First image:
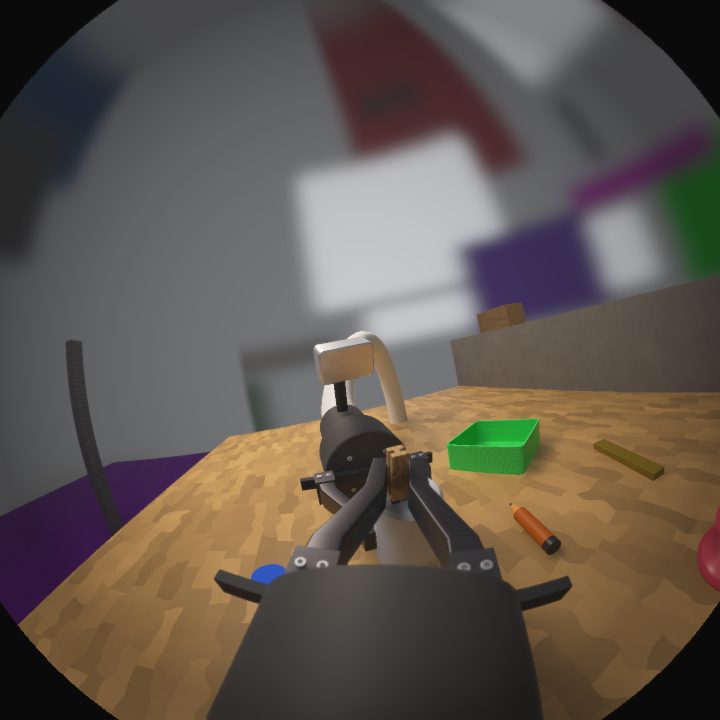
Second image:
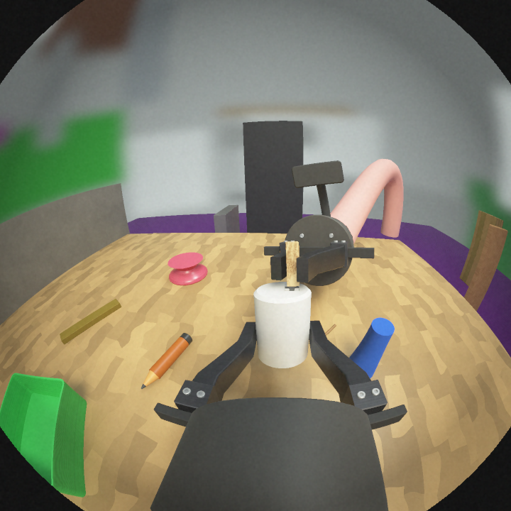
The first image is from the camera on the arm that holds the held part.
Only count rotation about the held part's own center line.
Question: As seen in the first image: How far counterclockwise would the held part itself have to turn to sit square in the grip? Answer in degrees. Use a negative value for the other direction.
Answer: -23
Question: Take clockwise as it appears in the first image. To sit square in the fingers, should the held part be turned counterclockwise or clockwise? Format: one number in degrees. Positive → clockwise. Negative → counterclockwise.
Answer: +23
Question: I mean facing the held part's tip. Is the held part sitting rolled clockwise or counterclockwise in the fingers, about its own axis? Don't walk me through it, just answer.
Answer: Clockwise
